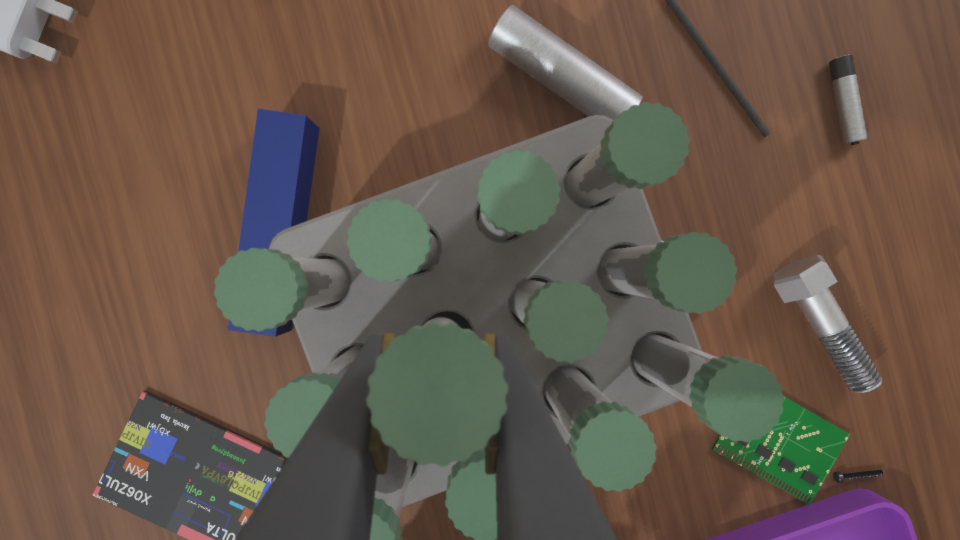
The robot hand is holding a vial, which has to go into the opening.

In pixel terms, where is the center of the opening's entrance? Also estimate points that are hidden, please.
[447, 337]
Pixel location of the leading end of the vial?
[440, 340]
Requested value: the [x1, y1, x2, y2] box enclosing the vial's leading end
[419, 319, 461, 361]
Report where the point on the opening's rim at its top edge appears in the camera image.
[447, 311]
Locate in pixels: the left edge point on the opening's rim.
[421, 337]
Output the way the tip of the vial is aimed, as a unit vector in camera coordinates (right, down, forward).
[-0.07, 0.06, 1.00]
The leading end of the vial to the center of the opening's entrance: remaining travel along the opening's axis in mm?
Can't tell exactly when looking along the axis: about 0 to 11 mm. A side view would settle it.
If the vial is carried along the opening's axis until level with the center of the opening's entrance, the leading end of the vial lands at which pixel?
[441, 338]
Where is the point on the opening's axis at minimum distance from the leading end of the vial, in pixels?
[446, 339]
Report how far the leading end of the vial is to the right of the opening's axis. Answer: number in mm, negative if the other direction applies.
-2.2
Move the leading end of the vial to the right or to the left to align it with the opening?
Right
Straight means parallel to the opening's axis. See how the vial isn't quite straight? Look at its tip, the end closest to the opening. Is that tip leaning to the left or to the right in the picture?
Left
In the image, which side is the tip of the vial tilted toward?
Left
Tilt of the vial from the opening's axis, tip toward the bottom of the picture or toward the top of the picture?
Down
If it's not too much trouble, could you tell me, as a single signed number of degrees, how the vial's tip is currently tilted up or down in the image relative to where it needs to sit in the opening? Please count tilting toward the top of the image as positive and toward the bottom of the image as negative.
-4°
